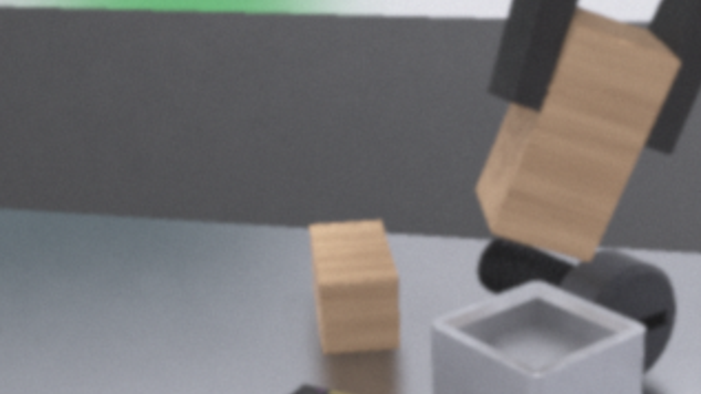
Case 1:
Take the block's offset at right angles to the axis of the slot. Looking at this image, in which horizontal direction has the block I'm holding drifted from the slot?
To the left.

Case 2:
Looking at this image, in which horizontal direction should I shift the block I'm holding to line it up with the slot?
To the right.

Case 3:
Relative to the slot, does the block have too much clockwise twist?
Yes.

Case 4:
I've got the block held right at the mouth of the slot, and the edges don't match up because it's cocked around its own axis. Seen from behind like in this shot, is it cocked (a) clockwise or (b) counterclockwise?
a

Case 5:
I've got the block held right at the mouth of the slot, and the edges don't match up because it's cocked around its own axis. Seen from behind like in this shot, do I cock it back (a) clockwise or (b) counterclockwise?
b

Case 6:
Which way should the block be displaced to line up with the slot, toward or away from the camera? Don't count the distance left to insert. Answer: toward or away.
toward

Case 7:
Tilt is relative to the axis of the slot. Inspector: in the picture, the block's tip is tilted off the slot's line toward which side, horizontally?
Left

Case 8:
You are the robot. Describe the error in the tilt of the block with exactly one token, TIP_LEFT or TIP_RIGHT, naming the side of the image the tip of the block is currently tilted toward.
TIP_LEFT
